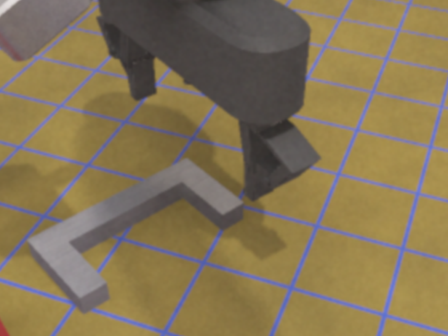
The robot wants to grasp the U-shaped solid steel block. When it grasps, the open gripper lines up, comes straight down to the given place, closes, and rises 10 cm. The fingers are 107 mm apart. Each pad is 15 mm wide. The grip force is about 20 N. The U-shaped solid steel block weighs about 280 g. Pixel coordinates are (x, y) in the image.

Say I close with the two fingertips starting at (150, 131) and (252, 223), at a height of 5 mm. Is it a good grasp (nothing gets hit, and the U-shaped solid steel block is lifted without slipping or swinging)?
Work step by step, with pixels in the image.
Way in: clear.
The fingers overlap it by 8 mm from their tips.
They meet a corner or a slope.
That's too steep for friction to hold.
Answer: No
